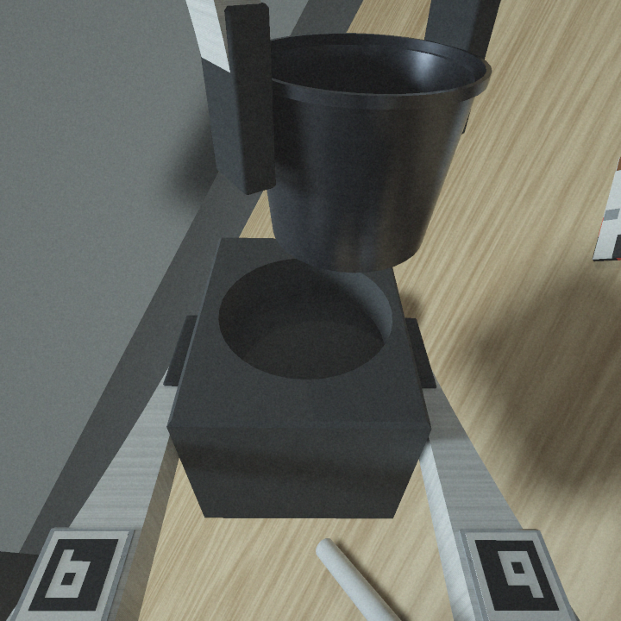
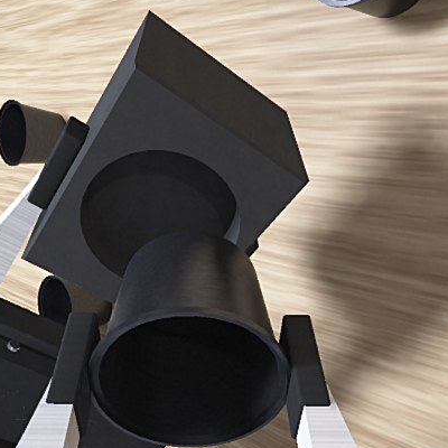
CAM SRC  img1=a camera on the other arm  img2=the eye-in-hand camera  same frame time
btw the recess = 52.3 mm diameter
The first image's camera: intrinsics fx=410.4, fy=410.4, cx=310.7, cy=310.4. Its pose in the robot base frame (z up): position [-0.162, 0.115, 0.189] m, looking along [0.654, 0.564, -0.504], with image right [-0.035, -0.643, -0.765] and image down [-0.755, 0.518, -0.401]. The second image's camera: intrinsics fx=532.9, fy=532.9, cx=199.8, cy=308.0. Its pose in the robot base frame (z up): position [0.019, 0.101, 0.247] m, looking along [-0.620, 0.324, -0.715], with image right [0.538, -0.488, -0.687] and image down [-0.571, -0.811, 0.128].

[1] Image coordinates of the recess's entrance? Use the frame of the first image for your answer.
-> [305, 309]

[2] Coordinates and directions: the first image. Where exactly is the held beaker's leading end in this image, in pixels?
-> [347, 226]

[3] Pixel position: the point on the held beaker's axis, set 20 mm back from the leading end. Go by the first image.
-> [354, 150]

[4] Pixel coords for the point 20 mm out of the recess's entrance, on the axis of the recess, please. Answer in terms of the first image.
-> [306, 256]

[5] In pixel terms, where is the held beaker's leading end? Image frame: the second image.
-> [190, 287]

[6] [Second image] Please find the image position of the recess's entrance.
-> [160, 225]

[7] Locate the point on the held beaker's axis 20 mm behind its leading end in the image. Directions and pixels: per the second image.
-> [190, 334]

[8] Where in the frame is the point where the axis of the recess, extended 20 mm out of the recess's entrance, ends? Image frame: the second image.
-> [156, 261]

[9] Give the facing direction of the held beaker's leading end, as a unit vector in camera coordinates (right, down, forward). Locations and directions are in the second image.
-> [0.00, -0.66, 0.75]

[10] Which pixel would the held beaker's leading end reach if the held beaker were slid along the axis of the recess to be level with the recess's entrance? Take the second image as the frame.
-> [191, 235]

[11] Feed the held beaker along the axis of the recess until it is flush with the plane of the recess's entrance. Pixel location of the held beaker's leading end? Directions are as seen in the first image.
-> [340, 304]

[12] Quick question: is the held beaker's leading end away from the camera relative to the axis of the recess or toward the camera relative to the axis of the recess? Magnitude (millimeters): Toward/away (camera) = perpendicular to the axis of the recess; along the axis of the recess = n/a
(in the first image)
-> away, 3.4 mm

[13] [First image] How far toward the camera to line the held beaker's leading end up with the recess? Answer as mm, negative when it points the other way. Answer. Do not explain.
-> 3.4
